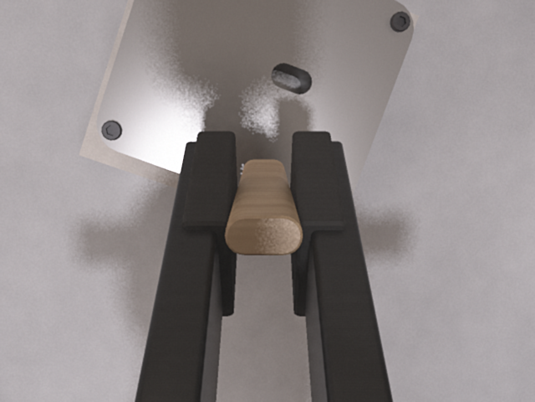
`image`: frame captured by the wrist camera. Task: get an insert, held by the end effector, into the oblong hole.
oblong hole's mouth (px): (291, 78)
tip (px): (263, 170)
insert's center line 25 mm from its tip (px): (263, 185)
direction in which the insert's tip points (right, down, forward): [0.00, -0.18, 0.98]
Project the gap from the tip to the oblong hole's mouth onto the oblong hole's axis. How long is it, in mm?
Can't tell exactly from nearly end-on: probably 12 to 30 mm. A side view would settle it.
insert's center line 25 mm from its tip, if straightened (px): (272, 180)
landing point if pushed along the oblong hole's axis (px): (259, 164)
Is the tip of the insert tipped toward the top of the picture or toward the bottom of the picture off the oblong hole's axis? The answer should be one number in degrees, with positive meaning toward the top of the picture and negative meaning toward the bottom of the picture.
3
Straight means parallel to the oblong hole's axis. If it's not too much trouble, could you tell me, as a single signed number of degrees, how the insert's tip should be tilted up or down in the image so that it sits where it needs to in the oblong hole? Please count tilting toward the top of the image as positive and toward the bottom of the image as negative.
-3°
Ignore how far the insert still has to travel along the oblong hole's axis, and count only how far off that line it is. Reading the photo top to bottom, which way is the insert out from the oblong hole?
Toward the bottom
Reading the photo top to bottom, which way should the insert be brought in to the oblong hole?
Toward the top
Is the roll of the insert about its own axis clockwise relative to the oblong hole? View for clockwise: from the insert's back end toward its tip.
no
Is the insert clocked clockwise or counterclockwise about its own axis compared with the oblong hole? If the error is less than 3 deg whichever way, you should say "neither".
counterclockwise
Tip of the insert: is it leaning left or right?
Right.
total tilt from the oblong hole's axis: 5 deg
